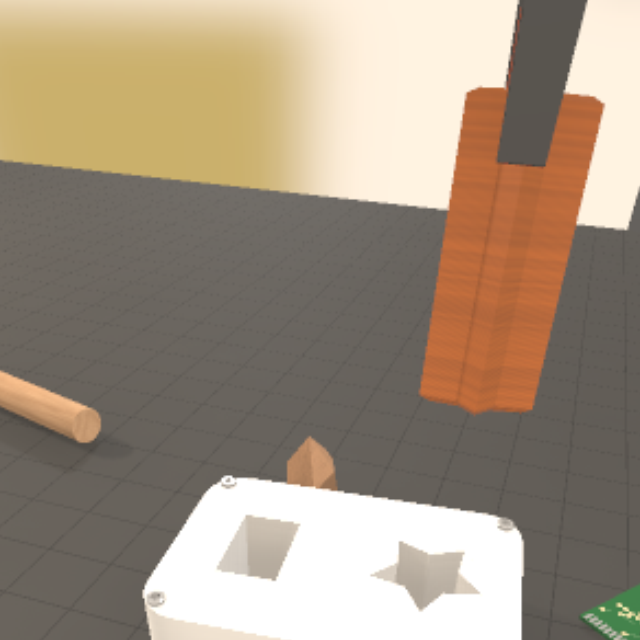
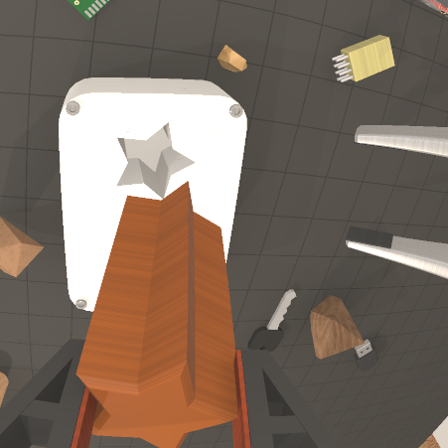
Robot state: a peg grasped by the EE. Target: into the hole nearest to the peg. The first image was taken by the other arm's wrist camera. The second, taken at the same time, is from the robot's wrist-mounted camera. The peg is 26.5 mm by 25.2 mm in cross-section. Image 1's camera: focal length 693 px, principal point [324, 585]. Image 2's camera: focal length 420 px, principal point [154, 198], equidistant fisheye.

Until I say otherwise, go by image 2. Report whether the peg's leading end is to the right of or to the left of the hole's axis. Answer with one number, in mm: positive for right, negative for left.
-0.4
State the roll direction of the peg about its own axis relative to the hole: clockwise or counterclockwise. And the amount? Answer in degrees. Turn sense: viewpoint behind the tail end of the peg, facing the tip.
2 deg counterclockwise
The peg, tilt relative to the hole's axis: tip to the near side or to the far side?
Far side
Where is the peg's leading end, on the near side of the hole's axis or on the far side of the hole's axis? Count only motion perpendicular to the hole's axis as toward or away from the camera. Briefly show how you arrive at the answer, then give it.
Image 2: tip at [169, 222], hole at [152, 162]
Image 1: tip at [474, 402], hole at [426, 573]
Let g be the gap along the axis, d the offset away from image 2's camera, and s the offset to the right in image 2
s ≈ -0.4 mm
In image 2 it looks 16.9 mm out along the axis: 0.4 g + 0.92 d = 16.9
In image 1 it looks 42.6 mm out along the axis: 0.78 g - 0.19 d - 0.59 s = 42.6
Solving: g = 53.2 mm, d = -4.7 mm
=> Near side
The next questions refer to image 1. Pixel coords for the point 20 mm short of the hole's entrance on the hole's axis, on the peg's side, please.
[436, 516]
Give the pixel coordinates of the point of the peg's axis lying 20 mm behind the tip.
[491, 315]
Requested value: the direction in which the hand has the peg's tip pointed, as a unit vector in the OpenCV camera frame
[-0.09, 0.87, 0.49]
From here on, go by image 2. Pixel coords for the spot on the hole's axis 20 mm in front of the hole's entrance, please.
[159, 184]
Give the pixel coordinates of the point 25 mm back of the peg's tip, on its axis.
[164, 278]
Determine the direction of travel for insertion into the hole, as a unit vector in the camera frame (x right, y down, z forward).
[-0.12, -0.46, 0.88]
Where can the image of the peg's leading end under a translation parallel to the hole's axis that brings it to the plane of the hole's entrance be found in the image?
[148, 151]
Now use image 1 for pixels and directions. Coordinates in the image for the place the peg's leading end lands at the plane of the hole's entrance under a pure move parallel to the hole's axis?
[442, 571]
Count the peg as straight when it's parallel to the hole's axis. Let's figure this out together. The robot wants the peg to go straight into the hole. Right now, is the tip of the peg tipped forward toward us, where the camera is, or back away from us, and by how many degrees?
Forward toward us, 11 degrees.
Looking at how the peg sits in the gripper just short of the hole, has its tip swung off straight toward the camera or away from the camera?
Its tip has swung 11° toward the camera.
